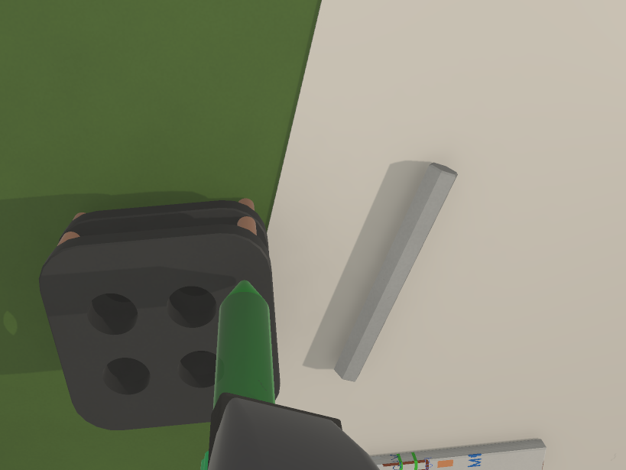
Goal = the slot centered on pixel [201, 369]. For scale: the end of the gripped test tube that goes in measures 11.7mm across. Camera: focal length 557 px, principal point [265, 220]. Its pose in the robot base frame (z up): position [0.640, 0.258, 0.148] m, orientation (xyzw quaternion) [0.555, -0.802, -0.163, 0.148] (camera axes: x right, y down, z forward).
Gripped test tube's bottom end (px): [244, 284]
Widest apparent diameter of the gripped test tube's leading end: 12 px
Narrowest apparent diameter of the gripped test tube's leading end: 9 px
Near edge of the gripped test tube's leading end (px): [244, 280]
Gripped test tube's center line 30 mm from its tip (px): [244, 373]
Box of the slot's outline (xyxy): [177, 350, 224, 387]
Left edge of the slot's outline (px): [177, 369]
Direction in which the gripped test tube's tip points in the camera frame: [-0.03, -0.50, 0.87]
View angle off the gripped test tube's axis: 36°
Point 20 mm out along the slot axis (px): [197, 425]
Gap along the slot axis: 2.2 mm
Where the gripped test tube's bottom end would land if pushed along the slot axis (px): [244, 280]
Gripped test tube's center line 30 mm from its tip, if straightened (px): [247, 364]
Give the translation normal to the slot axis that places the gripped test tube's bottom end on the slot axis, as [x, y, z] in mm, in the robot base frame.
[-22.1, 20.9, 0.0]
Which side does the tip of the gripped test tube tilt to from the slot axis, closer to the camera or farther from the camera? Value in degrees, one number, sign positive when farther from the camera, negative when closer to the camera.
-5
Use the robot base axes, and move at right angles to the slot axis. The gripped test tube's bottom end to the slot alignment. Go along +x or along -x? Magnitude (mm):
-x, 22.1 mm
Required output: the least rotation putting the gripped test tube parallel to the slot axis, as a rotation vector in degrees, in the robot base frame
[3, 4, 0]
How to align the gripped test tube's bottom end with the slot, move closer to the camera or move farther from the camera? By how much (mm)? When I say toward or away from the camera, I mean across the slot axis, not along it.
Farther, 28.5 mm
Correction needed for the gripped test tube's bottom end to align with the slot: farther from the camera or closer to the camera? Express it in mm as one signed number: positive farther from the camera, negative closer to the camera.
28.5
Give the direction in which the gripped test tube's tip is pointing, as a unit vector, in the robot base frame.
[0.07, -0.05, -1.00]
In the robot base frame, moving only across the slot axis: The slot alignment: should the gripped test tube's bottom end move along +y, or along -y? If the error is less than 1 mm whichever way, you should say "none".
+y
